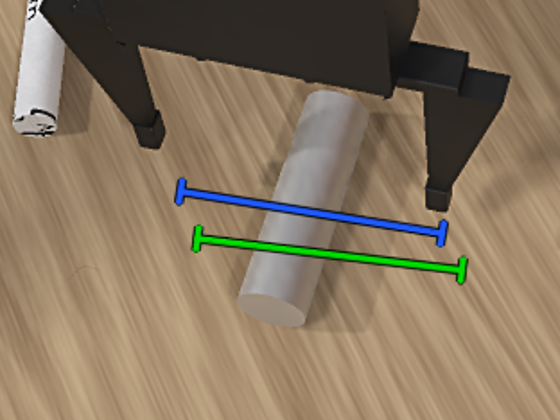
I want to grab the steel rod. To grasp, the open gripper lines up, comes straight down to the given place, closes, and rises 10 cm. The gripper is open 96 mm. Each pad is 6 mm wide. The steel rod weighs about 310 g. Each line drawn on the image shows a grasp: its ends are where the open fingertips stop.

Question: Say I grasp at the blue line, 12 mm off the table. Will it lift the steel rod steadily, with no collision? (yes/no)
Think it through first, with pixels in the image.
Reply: Open fingertips: [180, 191] and [442, 233]
Way in: clear.
The fingers overlap it by 13 mm from their tips.
Width at the pads: 24 mm
Once gripped, the pads press on it about 5° from head-on.
Weight: about 310 g
Center of mass: [305, 206], 2 mm horizontally from the middle of where it's gripped
The pads can hold that.
Answer: yes
